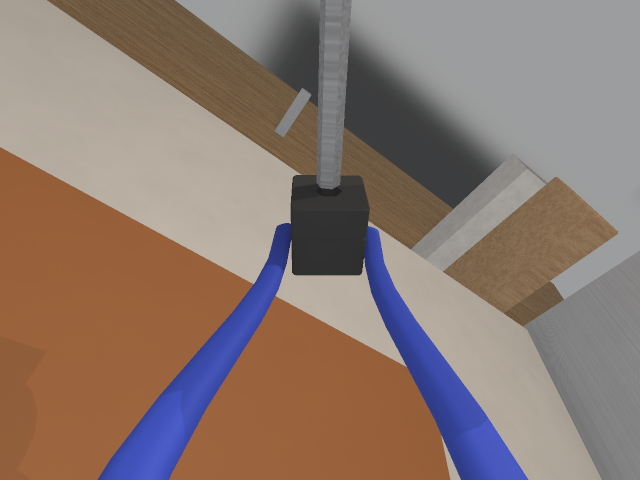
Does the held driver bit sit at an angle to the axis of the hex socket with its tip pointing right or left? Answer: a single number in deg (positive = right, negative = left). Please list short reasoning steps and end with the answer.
Tip at (328, 184)
30 mm back along its center line: (332, 72)
If it were straight, that would be at (332, 72)
The difference has a component of 0.0 px right
At about 4.21 px/mm, that's 0.0 / 4.21 = 0.0 mm
Its rear end leans asin(0.0 / 30) = 0° that way
=> 0
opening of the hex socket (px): (328, 190)
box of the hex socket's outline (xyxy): [316, 185, 341, 196]
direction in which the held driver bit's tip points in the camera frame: [-0.02, 0.80, 0.59]
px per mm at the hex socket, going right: 3.5
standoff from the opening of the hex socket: 1.1 mm
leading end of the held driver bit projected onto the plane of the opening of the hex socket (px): (327, 188)
